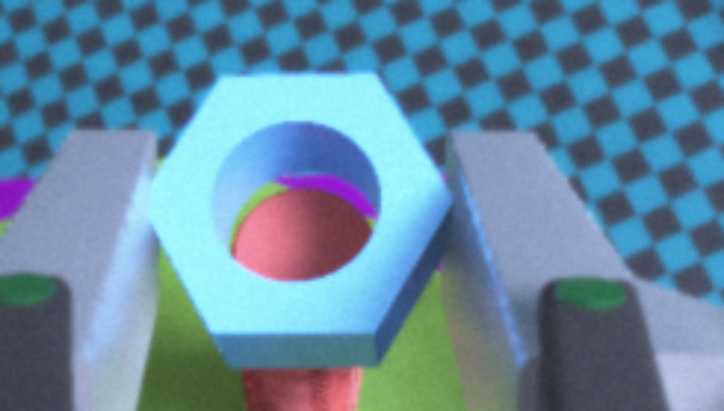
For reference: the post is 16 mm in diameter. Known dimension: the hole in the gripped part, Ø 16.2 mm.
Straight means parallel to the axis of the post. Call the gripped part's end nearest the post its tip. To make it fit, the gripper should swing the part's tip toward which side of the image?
Left
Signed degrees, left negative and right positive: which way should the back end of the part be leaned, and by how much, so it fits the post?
+5°
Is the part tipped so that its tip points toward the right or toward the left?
Its tip points toward the right.
